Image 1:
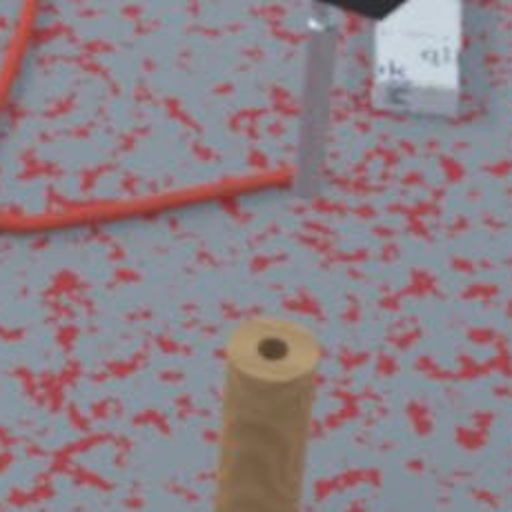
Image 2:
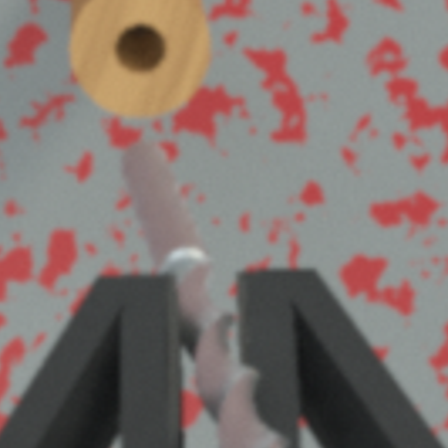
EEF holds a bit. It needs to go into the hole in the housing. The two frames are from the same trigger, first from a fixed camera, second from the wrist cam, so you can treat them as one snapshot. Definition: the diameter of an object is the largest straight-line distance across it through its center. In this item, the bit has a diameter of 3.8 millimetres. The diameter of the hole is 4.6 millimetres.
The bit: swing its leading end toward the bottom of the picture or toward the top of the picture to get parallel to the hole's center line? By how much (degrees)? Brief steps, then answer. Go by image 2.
Leading end at [142, 162]
50 mm back along its center line: [242, 418]
If it were straight, that would be at [163, 414]
The difference has a component of 4.4 px toward the bottom of the picture
At about 16.39 px/mm, that's 4.4 / 16.39 = 0.3 mm
Its tail end leans asin(0.3 / 50) = 0° that way
Final answer: 0°
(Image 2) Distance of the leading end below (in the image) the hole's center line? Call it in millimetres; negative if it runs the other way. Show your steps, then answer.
Leading end at [142, 162], hole at [140, 49]
Gap along the axis ≈ 28.3 mm
Pushed straight in, it lands at [135, 72]
Its miss has a component of 23.3 px toward the bottom of the picture
Scale that way ≈ 10.75 px/mm
Offset = 23.3 / 10.75 = 2.2 mm
Final answer: 2.2
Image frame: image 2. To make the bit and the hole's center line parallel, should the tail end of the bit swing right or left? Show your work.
Leading end at [142, 162]
50 mm back along its center line: [242, 418]
If it were straight, that would be at [163, 414]
The difference has a component of 78.9 px right
At about 17.34 px/mm, that's 78.9 / 17.34 = 4.6 mm
Its tail end leans asin(4.6 / 50) = 5° that way, so its leading end points left
Final answer: left
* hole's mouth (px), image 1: [273, 348]
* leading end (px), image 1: [306, 194]
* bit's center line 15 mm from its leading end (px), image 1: [316, 97]
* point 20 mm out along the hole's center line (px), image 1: [284, 240]
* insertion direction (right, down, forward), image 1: [0.00, 0.73, 0.68]
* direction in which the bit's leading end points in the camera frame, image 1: [-0.01, 0.79, 0.61]
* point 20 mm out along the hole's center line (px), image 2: [145, 108]
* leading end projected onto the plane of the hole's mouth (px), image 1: [289, 350]
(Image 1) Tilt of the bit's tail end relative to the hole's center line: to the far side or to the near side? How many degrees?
5° to the far side
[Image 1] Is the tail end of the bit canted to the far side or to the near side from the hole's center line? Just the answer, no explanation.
far side
